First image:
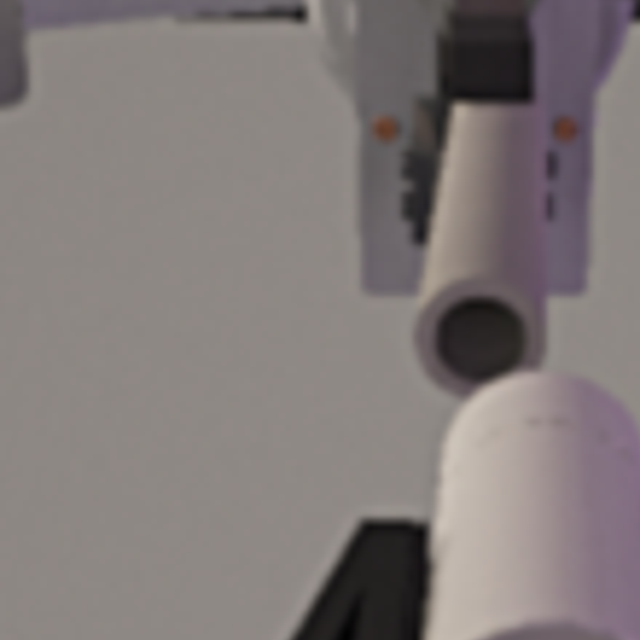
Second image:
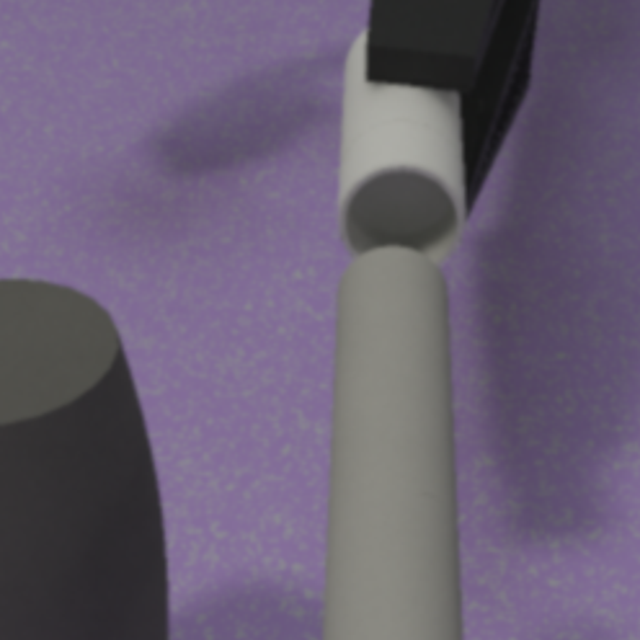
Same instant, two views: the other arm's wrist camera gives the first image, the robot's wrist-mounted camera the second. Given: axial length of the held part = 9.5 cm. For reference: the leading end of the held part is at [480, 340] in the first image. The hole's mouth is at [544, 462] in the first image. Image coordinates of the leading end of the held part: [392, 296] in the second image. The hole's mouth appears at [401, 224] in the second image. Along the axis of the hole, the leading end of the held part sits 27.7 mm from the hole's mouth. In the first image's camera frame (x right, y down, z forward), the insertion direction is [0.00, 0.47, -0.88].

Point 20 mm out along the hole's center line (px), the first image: [543, 379]
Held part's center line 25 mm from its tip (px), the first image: [487, 264]
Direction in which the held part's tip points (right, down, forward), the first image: [-0.01, 0.47, -0.88]
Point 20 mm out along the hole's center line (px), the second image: [401, 305]
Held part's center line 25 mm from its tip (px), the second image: [392, 423]
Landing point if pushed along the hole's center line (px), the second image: [393, 180]
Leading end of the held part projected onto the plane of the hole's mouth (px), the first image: [472, 449]
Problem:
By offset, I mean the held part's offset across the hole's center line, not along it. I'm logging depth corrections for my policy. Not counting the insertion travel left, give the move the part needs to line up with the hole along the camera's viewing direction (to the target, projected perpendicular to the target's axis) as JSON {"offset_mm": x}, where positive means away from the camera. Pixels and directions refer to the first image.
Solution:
{"offset_mm": 1.2}
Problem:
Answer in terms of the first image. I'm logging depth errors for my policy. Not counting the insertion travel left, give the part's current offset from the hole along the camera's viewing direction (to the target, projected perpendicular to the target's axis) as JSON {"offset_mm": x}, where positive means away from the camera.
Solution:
{"offset_mm": -1.2}
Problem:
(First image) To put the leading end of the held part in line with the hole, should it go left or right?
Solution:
Right
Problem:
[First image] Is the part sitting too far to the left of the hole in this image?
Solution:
Yes
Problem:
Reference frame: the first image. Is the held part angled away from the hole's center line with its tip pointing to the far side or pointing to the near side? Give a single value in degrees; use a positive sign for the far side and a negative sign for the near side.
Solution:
-0.1
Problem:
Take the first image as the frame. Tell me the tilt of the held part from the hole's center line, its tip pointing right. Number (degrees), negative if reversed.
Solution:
-0.3
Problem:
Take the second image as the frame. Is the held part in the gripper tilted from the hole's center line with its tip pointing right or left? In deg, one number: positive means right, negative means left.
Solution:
-0.1
